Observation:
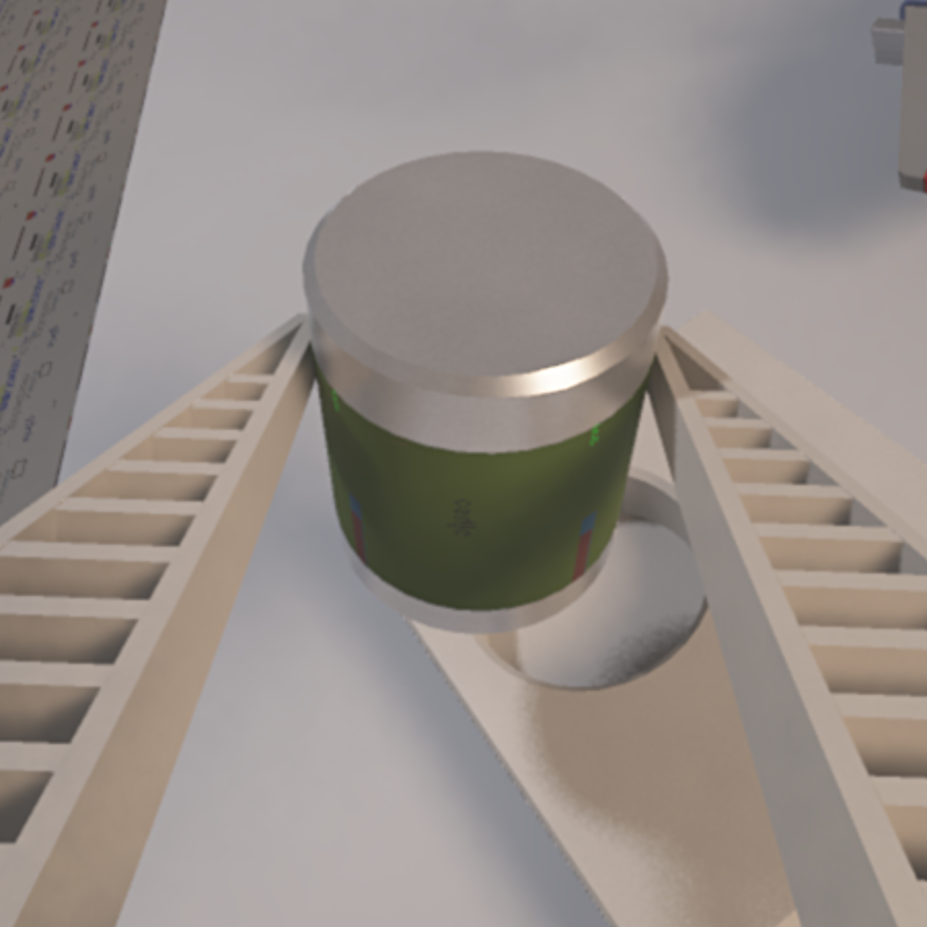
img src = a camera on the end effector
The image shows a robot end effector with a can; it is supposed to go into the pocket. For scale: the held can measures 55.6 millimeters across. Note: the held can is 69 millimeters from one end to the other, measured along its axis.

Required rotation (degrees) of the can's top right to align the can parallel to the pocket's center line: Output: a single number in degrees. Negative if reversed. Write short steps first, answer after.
Bottom at [476, 512]
50 mm back along its center line: [482, 339]
If it were straight, that would be at [400, 345]
The difference has a component of 78.9 px right
At about 6.02 px/mm, that's 78.9 / 6.02 = 13.1 mm
Its top leans asin(13.1 / 50) = 15° that way, so its bottom points left
Answer: -15

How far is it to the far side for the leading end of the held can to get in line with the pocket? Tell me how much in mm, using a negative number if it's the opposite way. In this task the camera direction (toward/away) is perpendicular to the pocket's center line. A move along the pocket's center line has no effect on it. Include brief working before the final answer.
Bottom at [476, 512], pocket at [583, 566]
Gap along the axis ≈ 47.1 mm
Pushed straight in, it lands at [527, 623]
Its miss has a component of 32.3 px to the near side
Scale that way ≈ 3.7 px/mm
Offset = 32.3 / 3.7 = 8.7 mm
Answer: +8.7

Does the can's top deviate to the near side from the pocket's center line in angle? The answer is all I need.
Yes

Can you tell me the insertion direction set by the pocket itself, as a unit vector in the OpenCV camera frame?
[0.26, 0.67, 0.70]

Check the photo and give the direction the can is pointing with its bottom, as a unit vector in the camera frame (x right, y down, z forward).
[-0.02, 0.69, 0.72]

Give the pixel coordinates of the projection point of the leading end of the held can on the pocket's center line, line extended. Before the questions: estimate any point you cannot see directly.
[542, 449]
